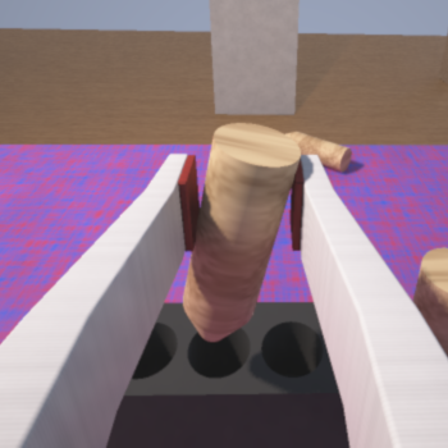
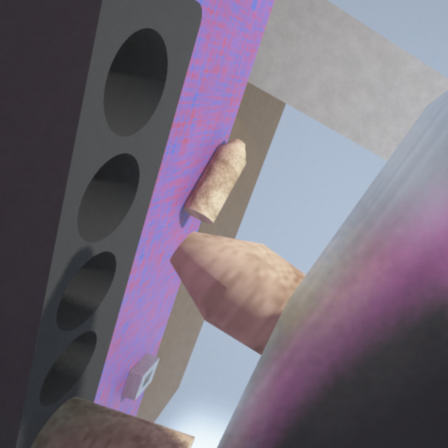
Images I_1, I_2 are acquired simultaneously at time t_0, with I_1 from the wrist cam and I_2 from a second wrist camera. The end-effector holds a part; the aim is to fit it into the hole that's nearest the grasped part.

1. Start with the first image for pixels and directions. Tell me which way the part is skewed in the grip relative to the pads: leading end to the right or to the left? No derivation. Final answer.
left
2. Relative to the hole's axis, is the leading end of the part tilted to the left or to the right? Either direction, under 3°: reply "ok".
left
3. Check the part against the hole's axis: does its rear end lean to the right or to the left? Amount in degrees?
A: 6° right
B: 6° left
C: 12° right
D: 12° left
C
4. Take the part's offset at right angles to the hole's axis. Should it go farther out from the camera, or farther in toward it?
Farther out from the camera, 8 mm.
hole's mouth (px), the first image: (219, 348)
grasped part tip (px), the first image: (212, 329)
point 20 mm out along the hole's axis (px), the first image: (216, 309)
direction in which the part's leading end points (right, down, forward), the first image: [-0.24, 0.87, 0.42]
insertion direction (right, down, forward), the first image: [-0.03, 0.89, 0.45]
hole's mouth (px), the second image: (111, 198)
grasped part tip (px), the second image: (182, 246)
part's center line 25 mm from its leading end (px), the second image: (276, 309)
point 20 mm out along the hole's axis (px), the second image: (197, 237)
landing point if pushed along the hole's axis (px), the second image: (89, 204)
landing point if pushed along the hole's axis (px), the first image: (215, 369)
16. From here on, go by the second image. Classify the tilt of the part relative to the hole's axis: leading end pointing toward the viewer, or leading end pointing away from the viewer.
toward
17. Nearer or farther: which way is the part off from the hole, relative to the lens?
Nearer
